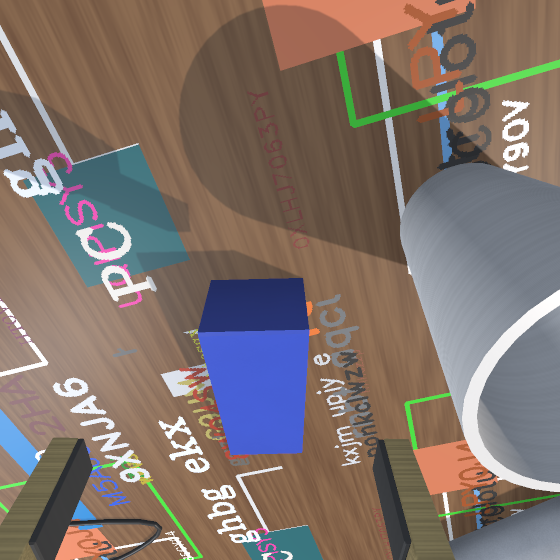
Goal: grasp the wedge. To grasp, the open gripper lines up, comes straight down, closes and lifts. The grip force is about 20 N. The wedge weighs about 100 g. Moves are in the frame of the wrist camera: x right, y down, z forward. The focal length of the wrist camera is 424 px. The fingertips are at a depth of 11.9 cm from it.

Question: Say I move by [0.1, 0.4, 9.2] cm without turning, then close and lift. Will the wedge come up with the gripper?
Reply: Yes.
